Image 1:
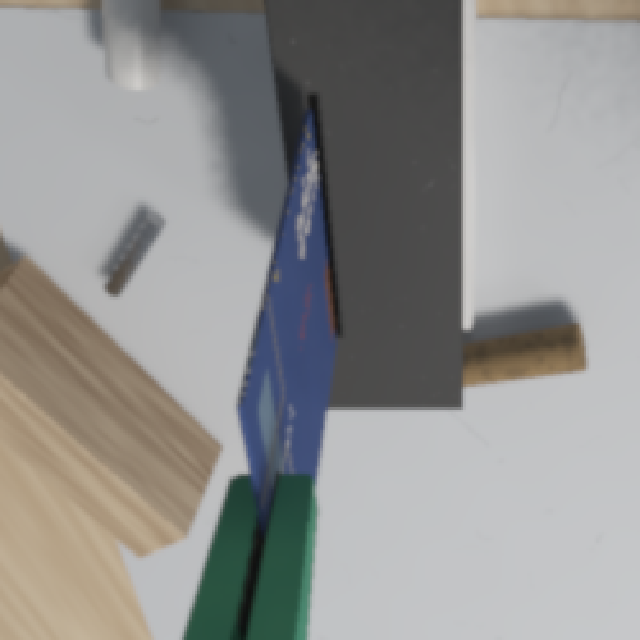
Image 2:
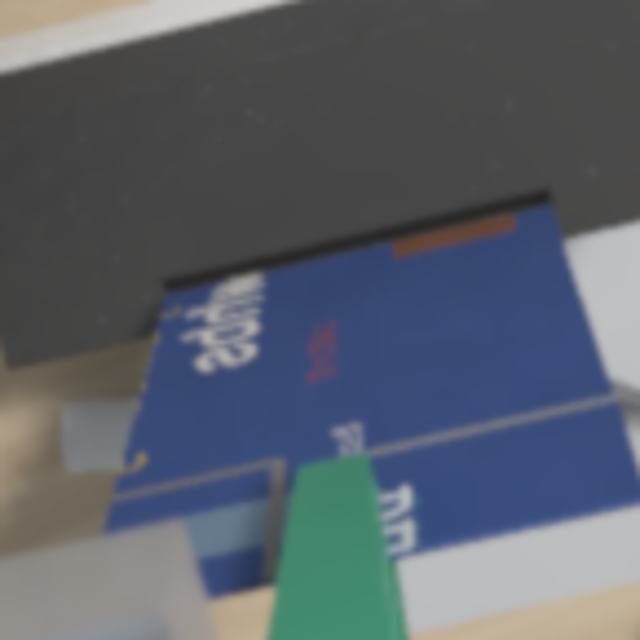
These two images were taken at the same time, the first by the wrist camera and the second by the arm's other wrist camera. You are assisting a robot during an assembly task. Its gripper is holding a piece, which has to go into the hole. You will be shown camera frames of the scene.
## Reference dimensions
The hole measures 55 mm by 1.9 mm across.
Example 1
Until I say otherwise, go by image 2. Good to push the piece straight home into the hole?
Yes. It's lined up and straight, so push it straight in.
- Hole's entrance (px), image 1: (325, 225)
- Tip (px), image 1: (322, 237)
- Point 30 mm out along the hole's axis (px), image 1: (309, 310)
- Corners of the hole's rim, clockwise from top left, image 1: (306, 96), (316, 96), (340, 333), (332, 333)
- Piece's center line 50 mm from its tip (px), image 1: (295, 392)
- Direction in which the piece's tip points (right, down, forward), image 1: [0.00, -0.72, 0.70]
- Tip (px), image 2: (357, 254)
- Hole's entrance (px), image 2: (354, 244)
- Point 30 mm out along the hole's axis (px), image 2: (355, 324)
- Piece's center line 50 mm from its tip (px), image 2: (359, 404)
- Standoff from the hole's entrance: 3.7 mm
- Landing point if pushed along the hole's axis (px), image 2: (357, 245)
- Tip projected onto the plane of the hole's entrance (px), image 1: (324, 227)
